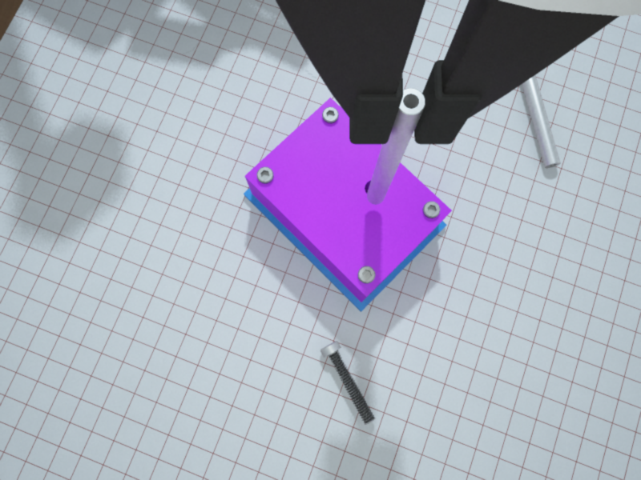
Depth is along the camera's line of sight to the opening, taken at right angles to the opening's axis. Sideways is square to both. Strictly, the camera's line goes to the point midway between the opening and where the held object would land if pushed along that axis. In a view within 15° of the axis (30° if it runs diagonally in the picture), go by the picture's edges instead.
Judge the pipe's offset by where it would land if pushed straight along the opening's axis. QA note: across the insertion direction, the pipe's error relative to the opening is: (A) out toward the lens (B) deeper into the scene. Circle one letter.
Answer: A
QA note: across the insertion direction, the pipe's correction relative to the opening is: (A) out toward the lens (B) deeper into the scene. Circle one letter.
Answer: B
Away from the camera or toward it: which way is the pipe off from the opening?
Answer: toward
